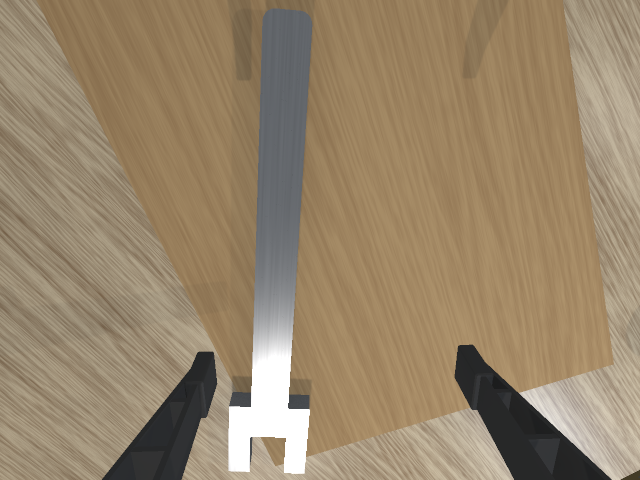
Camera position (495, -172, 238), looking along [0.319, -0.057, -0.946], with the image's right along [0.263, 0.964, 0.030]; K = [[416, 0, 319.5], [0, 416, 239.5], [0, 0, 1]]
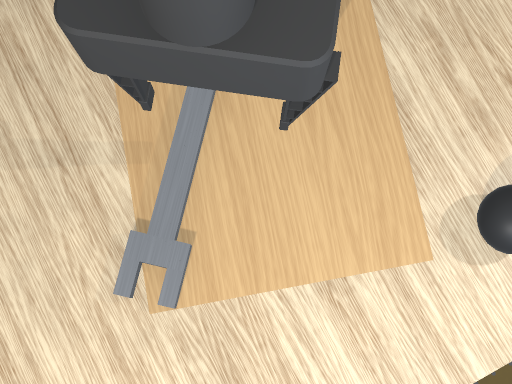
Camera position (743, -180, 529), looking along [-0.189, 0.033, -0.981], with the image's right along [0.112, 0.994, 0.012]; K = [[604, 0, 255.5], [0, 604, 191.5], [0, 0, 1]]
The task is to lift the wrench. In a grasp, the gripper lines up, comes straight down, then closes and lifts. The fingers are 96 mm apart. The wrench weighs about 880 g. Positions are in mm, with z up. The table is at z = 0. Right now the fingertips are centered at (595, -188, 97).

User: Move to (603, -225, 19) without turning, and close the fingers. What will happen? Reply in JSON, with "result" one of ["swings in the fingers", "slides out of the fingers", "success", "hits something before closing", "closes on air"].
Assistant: {"result": "closes on air"}
